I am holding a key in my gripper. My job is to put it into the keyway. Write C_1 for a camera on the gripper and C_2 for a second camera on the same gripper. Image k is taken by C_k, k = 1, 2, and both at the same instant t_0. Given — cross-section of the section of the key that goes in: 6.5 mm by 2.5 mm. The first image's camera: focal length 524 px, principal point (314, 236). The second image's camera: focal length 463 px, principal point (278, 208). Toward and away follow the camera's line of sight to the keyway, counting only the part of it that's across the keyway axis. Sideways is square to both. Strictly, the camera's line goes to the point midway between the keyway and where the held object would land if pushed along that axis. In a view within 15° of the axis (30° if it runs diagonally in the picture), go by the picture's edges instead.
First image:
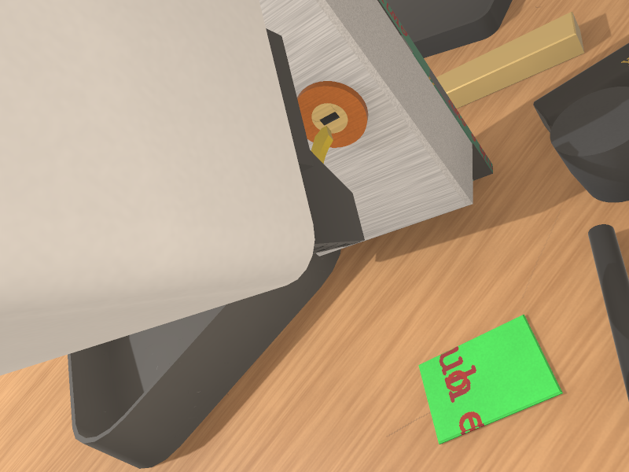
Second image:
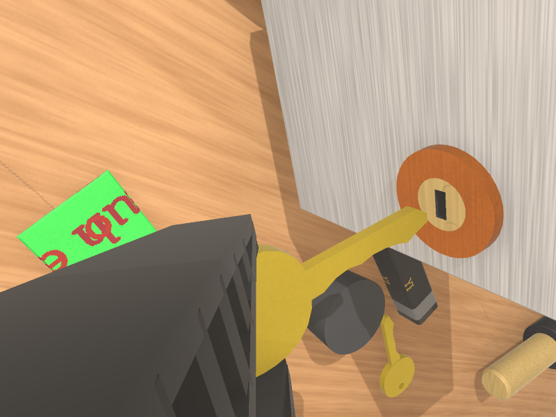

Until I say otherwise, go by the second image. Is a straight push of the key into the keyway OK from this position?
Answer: Yes. It's lined up and straight, so slide it straight in.
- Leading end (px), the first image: (326, 129)
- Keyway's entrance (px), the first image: (329, 118)
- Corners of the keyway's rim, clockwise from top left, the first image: (319, 119), (335, 111), (340, 117), (324, 125)
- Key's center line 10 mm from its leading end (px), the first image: (321, 148)
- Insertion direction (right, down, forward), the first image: [0.18, -0.76, 0.63]
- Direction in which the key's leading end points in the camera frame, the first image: [0.18, -0.76, 0.63]
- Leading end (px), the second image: (422, 215)
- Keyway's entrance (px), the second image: (440, 204)
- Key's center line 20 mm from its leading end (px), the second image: (352, 255)
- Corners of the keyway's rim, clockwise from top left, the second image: (434, 189), (445, 192), (446, 220), (436, 216)
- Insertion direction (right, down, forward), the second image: [0.81, -0.38, 0.44]
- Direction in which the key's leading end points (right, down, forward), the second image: [0.81, -0.38, 0.44]
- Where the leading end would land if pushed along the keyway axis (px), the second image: (441, 205)
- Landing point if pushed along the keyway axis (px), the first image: (329, 118)
